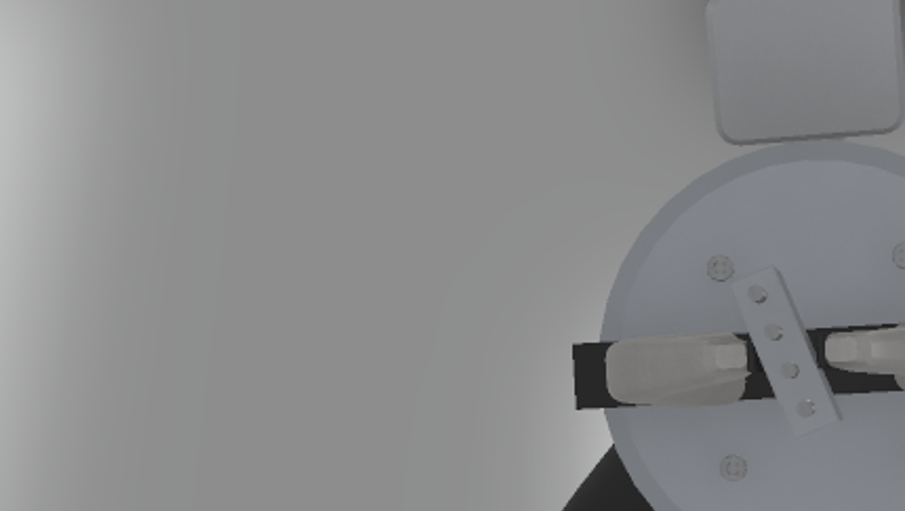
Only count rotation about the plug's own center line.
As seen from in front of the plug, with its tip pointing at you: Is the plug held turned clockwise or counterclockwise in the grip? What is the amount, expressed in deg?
19° counterclockwise
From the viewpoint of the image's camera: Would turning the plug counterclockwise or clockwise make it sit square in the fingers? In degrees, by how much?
19° clockwise
